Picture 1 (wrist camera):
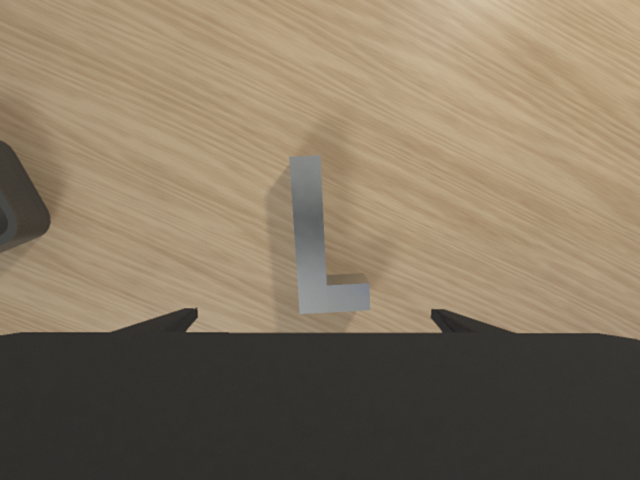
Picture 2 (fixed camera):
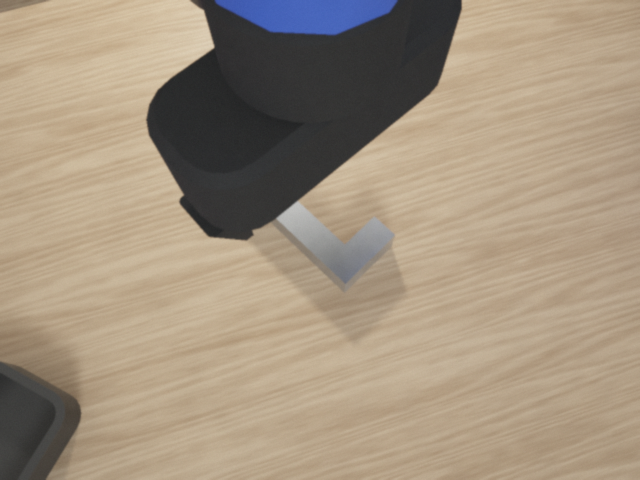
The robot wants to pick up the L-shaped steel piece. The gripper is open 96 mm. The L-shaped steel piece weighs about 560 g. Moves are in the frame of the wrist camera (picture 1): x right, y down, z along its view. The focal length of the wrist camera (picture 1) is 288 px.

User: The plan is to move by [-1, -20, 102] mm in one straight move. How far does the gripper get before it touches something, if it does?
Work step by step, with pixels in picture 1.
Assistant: Path of the gripper's tip: [315, 312] to [315, 253]
Height above the table: 110 mm to 5 mm
Nothing is in the way.
Answer: All the way
